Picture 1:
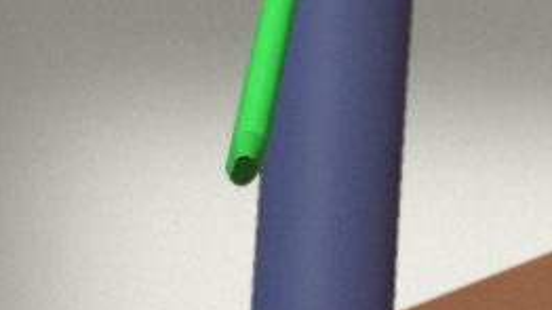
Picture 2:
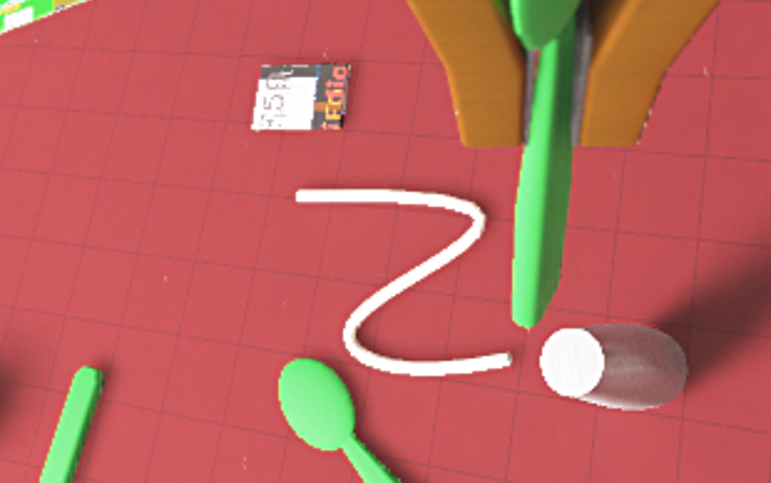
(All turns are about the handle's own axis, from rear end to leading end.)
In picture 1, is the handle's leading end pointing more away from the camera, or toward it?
Toward
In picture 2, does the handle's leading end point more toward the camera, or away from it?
Away
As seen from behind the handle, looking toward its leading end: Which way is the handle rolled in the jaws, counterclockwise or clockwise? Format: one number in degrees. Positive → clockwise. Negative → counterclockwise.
27.7
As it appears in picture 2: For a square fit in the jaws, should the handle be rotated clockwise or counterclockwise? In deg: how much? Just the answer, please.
27.7° counterclockwise
